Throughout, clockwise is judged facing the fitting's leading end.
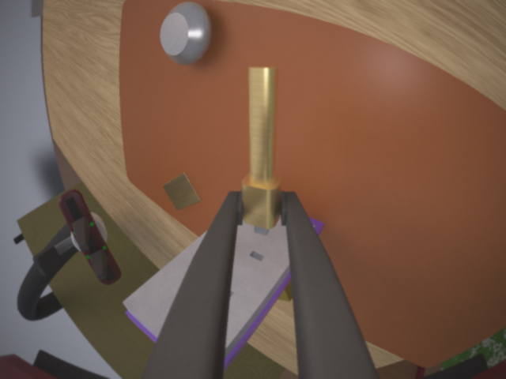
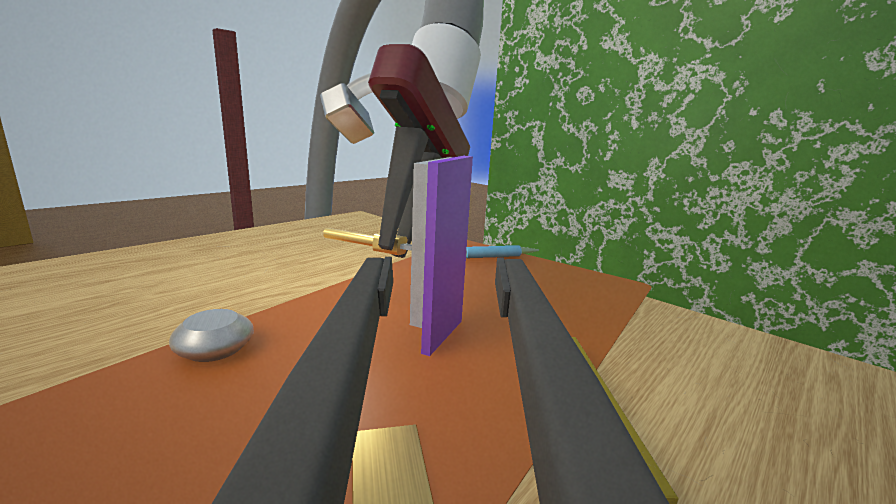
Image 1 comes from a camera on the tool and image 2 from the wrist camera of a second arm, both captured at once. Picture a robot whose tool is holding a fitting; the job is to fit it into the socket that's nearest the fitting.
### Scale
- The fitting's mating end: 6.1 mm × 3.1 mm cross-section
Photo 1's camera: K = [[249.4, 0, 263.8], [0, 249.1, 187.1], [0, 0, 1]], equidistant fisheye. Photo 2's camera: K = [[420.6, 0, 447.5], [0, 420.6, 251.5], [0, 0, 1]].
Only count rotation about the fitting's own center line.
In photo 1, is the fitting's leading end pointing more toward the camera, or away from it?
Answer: Away
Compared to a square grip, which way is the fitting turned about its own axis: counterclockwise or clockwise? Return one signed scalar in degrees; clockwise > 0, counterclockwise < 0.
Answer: -22
